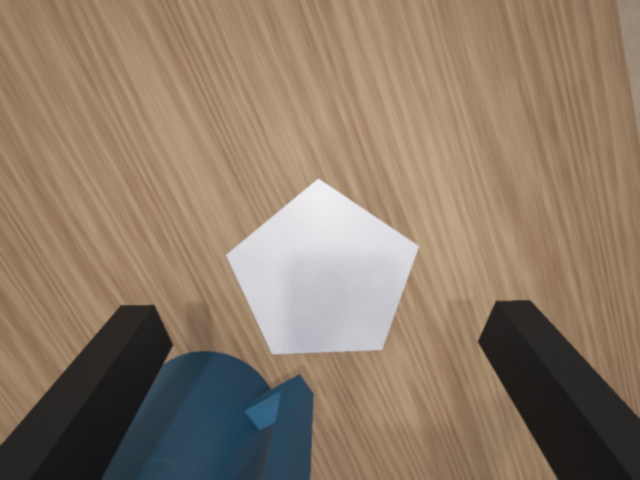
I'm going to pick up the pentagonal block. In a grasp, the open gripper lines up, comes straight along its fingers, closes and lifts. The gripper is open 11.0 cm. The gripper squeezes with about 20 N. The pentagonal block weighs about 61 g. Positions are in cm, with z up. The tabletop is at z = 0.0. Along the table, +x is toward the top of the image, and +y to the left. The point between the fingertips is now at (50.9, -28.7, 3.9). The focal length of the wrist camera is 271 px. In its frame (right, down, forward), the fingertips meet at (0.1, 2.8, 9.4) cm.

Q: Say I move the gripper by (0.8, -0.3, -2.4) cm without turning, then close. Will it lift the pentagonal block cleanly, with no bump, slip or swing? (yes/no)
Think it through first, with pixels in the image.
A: Open fingertips: (202, 276) and (459, 273)
Their height above the table: 1.5 cm
Way in: clear.
The fingers overlap it by 0.5 cm from their tips.
They meet a corner or a slope.
That's too steep for friction to hold.
Answer: no
